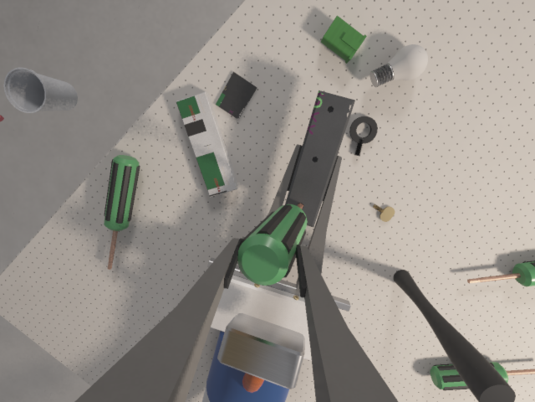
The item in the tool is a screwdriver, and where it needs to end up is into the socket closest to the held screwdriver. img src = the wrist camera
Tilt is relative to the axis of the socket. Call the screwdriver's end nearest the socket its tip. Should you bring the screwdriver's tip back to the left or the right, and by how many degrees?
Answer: The left, 7°
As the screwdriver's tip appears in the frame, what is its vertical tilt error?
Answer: Tip tilted down
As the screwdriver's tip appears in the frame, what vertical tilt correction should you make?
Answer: Tip tilted up
